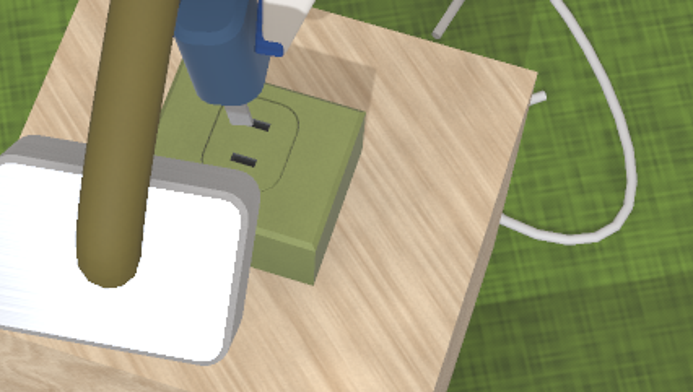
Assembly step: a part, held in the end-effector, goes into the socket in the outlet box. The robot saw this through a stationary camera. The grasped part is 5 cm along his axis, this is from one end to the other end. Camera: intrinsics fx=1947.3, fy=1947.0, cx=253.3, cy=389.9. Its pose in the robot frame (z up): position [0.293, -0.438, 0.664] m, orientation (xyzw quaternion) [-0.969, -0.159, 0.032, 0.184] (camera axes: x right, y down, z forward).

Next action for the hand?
Tilt the part's top 11° to the right and 4° nearer to the camera, pivoting on its tip. Turn it 8° clockwise, as seen from its top. Move the part 0.9 mm to the right and 1.0 mm further from the camera. Then push it straight in.
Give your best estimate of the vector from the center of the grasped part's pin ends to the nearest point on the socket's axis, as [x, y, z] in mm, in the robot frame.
[0.5, 1.3, 0.0]
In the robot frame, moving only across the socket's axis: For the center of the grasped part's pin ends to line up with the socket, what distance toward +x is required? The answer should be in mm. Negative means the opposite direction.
+0.5
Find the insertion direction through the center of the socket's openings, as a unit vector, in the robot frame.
[0.00, 0.00, -1.00]
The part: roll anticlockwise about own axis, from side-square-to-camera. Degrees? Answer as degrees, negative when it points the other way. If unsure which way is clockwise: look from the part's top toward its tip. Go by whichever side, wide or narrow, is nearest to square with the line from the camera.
-28
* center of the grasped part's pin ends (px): (246, 104)
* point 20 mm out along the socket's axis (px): (250, 108)
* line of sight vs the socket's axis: 29°
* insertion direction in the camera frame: [0.00, 0.37, 0.93]
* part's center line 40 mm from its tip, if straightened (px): (245, 29)
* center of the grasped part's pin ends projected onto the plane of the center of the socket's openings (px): (247, 145)
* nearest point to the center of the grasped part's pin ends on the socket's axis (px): (250, 101)
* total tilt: 12°
